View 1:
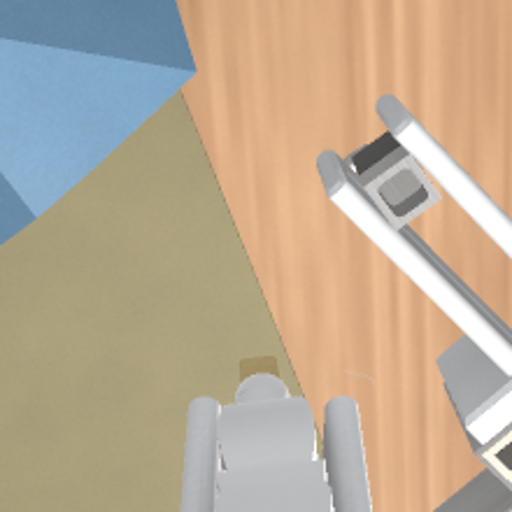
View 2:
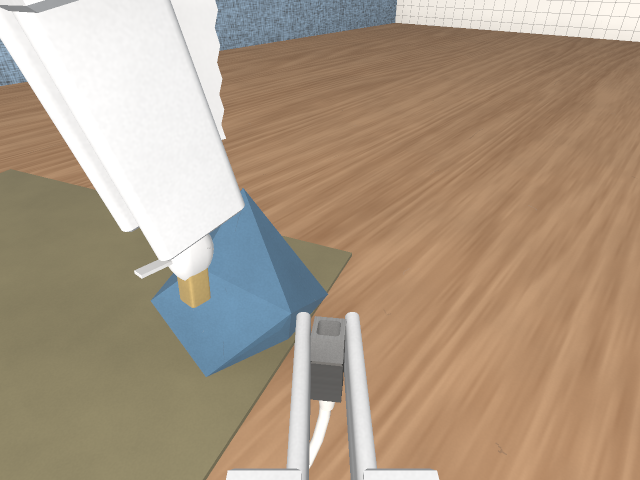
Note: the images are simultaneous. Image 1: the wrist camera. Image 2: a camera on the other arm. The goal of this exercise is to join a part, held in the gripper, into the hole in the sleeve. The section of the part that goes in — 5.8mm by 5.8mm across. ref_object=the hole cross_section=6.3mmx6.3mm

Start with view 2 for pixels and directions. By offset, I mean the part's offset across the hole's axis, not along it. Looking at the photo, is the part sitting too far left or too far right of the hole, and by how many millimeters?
Too far left, 34.0 mm

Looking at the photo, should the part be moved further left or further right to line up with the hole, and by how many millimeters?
Further right, 34.0 mm

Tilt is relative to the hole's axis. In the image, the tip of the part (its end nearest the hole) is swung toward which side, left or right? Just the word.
left

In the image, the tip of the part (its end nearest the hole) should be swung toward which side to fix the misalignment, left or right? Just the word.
right

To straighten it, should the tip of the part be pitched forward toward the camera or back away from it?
The tip should be pitched forward toward the camera.

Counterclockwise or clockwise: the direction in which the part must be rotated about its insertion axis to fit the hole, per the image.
counterclockwise

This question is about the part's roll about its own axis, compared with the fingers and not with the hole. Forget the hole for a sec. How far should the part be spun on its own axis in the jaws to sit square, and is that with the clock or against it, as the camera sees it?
6 degrees with the clock

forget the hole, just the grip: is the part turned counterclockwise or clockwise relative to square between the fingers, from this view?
counterclockwise
